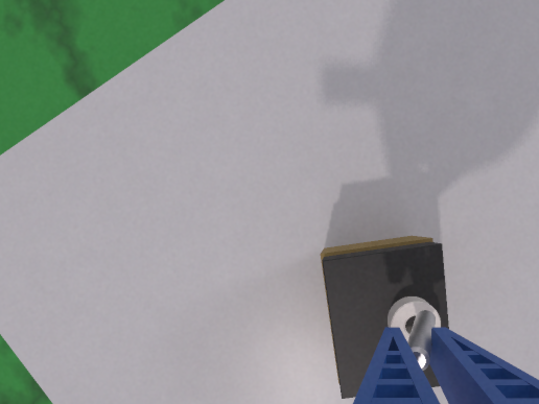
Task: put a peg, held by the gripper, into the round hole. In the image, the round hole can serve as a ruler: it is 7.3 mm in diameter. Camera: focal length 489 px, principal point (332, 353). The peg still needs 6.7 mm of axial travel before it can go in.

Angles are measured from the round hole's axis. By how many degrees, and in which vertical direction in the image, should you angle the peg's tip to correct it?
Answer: 4° down
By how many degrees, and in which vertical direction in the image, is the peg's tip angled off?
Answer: 4° up
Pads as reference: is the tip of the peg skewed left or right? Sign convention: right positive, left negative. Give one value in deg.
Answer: 13
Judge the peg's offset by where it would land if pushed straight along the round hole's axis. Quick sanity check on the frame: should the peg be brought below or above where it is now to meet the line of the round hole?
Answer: Below
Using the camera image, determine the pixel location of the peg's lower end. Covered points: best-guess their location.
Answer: (425, 319)
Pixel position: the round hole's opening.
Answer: (416, 326)
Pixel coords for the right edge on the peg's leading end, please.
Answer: (432, 319)
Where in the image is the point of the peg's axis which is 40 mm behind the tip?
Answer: (417, 356)
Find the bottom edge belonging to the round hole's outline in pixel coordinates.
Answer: (415, 336)
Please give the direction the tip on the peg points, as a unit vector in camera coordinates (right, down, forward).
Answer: [0.23, -0.30, 0.92]
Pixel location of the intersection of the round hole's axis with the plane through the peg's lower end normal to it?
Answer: (419, 330)
